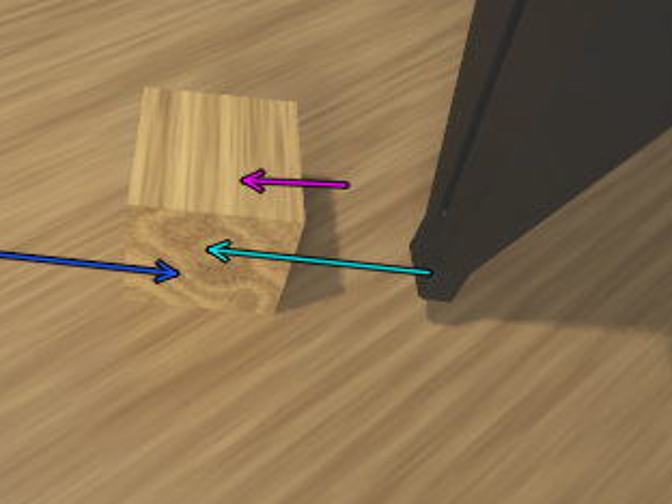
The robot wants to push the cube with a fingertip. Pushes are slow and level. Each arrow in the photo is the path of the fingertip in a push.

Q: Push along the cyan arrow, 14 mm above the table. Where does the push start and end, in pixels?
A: From (429, 272) to (210, 249)

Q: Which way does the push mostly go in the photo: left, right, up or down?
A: left

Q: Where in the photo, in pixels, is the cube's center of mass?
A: (209, 201)

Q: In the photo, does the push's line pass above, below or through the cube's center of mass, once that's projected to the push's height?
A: Below it

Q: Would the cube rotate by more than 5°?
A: Yes.
